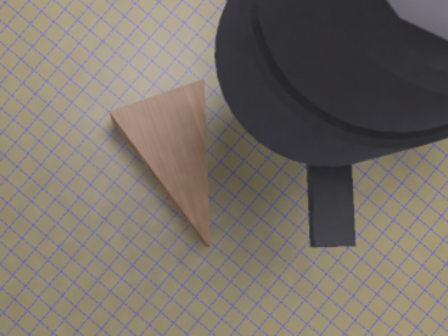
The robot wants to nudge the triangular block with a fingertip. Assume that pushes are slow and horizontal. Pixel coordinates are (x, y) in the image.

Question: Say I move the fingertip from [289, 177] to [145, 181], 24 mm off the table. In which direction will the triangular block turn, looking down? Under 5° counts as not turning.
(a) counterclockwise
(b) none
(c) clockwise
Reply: c
